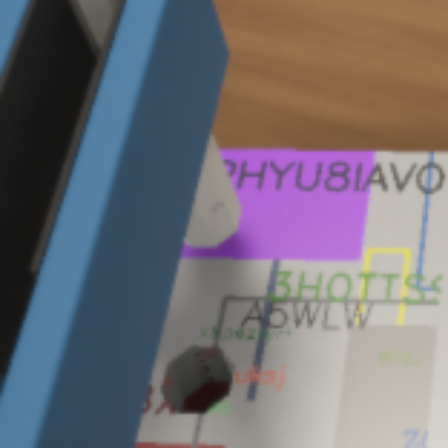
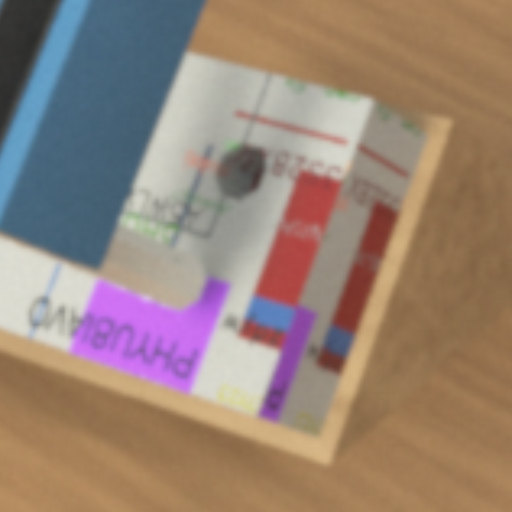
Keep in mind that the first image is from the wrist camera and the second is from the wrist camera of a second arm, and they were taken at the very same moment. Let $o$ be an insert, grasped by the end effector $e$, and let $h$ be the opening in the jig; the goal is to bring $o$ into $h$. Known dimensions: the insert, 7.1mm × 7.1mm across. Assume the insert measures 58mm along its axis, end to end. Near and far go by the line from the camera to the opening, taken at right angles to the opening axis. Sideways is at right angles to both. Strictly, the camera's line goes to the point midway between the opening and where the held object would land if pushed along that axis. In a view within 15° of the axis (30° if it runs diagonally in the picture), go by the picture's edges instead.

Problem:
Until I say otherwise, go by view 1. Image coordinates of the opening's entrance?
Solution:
[198, 379]
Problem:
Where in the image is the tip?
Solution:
[209, 221]
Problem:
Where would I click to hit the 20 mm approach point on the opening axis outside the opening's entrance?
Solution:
[156, 291]
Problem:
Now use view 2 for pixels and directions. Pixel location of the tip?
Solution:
[183, 283]
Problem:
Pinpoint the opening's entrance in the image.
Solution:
[240, 171]
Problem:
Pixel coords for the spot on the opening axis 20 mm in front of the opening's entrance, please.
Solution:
[159, 127]
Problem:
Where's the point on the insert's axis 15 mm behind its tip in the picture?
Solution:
[119, 255]
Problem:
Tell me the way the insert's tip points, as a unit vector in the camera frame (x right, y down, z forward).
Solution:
[0.36, 0.36, 0.86]
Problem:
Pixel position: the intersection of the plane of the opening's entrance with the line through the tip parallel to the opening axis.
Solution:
[202, 291]
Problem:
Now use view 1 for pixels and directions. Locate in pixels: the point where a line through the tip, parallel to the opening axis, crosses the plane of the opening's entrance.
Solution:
[217, 242]
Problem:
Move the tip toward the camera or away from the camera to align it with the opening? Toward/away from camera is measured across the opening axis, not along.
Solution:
toward
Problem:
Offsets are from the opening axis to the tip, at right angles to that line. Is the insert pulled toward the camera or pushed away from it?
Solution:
pushed
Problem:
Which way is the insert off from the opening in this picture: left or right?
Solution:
right
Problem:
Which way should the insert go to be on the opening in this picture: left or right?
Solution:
left
